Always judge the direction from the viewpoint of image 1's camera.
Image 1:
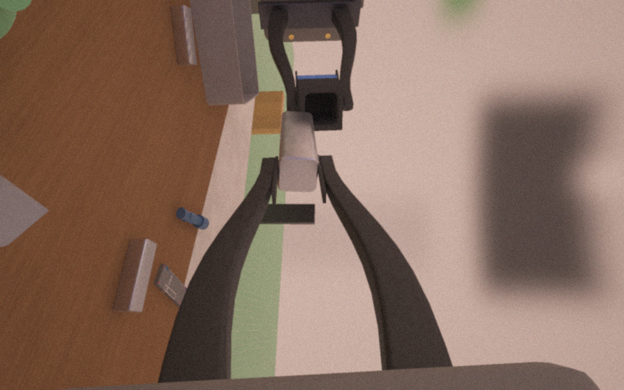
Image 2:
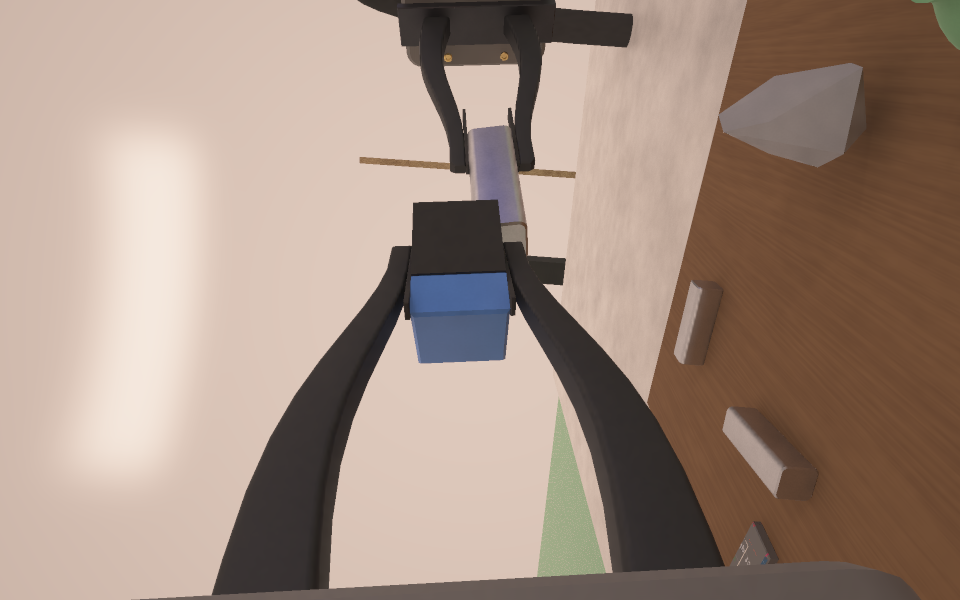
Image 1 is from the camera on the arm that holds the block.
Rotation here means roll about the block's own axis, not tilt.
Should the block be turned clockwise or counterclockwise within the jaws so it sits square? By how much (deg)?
Counterclockwise, 6°

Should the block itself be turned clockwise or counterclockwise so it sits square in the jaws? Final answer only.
Counterclockwise
